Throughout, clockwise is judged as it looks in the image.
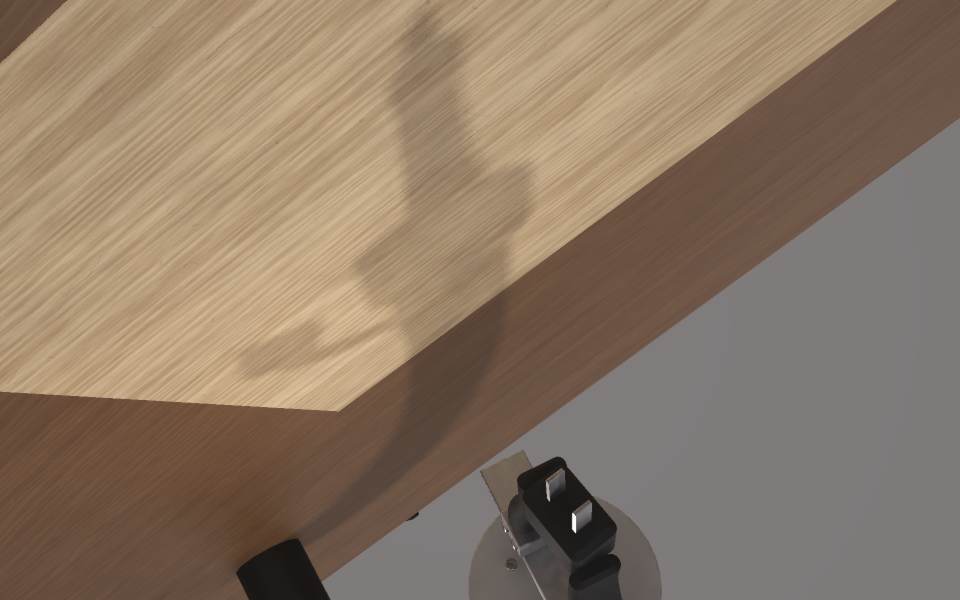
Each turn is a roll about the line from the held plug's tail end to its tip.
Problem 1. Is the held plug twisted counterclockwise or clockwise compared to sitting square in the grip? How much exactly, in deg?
11° counterclockwise
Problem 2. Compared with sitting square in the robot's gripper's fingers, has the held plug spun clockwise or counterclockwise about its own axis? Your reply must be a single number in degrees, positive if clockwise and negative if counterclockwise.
-11
